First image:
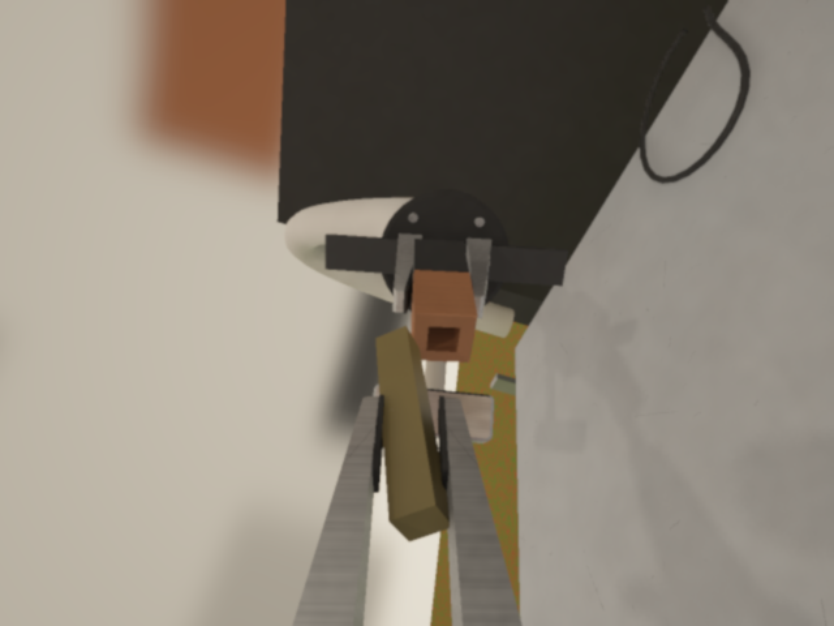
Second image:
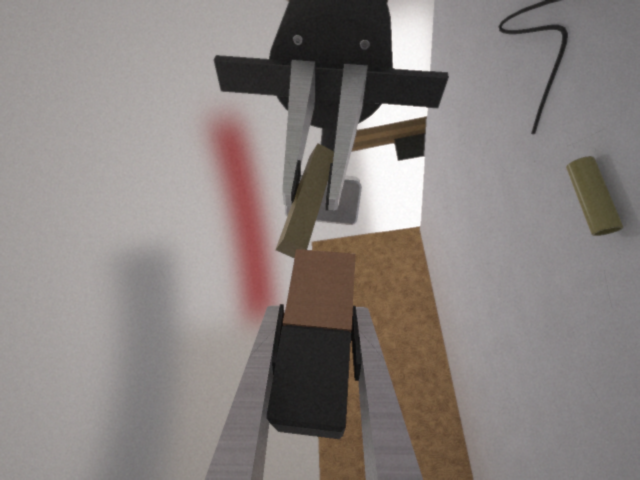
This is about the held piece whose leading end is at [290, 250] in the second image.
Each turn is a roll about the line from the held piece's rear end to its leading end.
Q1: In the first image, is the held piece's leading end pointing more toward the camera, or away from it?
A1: away
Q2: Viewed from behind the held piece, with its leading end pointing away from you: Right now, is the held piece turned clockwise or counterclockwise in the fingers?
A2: counterclockwise
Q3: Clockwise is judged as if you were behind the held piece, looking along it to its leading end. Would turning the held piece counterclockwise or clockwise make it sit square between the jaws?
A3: clockwise
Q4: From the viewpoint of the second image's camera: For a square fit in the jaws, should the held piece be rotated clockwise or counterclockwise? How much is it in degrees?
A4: 24° counterclockwise
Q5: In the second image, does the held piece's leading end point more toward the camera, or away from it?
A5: toward
